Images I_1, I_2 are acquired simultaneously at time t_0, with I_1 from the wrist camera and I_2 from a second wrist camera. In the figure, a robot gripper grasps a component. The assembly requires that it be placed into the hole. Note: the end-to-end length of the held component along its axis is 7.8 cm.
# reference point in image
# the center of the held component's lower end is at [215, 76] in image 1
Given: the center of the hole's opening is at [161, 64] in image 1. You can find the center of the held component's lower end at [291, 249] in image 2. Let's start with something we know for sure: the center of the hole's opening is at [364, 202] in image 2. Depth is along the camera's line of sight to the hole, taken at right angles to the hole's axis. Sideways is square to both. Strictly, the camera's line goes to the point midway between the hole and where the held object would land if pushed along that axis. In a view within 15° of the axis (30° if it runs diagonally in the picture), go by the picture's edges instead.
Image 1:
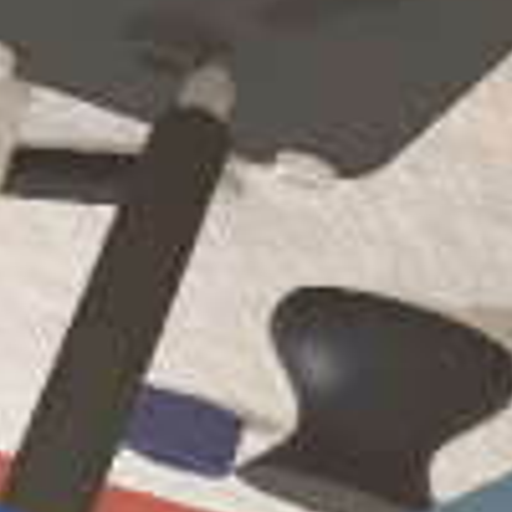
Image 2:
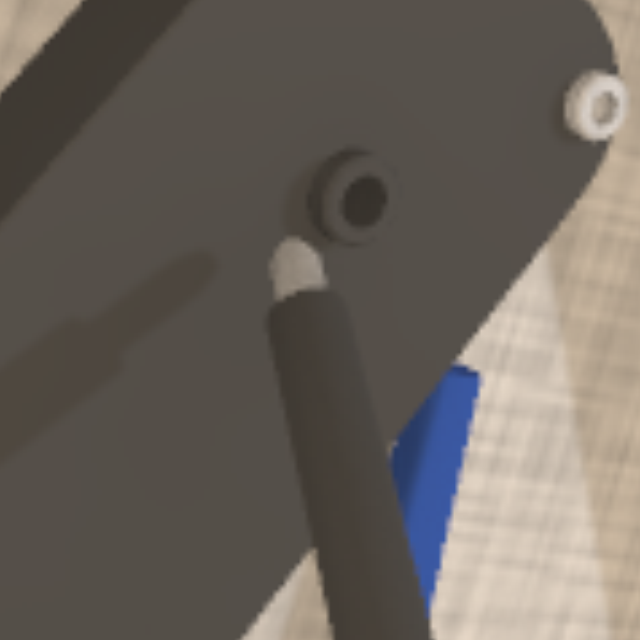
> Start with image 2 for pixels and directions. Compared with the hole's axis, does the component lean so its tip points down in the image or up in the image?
up
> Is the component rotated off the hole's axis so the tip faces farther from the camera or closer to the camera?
farther
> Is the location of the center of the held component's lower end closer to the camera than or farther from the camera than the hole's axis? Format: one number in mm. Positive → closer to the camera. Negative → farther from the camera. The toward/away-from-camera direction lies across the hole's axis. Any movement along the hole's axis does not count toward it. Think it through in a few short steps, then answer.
Image 2: tip at [291, 249], hole at [364, 202]
Image 1: tip at [215, 76], hole at [161, 64]
Let g be the gap along the axis, d the offset away from image 2's camera, and s the offset downward in image 2
s ≈ 5.5 mm
In image 2 it looks -3.3 mm out along the axis: 0.62 g + 0.78 d - 0.02 s = -3.3
In image 1 it looks -0.4 mm out along the axis: 0.95 g + 0.06 d - 0.3 s = -0.4
Solving: g = 1.7 mm, d = -5.4 mm
=> 5.4
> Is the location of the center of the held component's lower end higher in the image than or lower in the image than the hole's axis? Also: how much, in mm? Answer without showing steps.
5.5 mm lower
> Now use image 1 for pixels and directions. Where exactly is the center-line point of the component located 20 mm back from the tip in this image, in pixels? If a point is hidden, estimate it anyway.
[144, 256]
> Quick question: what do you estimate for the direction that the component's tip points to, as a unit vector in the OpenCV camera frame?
[0.31, -0.76, 0.57]
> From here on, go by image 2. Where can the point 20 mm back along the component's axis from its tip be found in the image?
[340, 458]
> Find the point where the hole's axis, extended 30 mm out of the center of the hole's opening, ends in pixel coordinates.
[618, 326]
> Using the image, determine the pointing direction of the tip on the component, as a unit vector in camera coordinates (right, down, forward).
[-0.23, -0.54, 0.81]
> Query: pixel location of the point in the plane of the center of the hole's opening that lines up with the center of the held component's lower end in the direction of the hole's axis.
[279, 243]
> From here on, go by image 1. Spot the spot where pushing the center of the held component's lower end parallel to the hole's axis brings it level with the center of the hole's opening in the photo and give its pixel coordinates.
[222, 56]
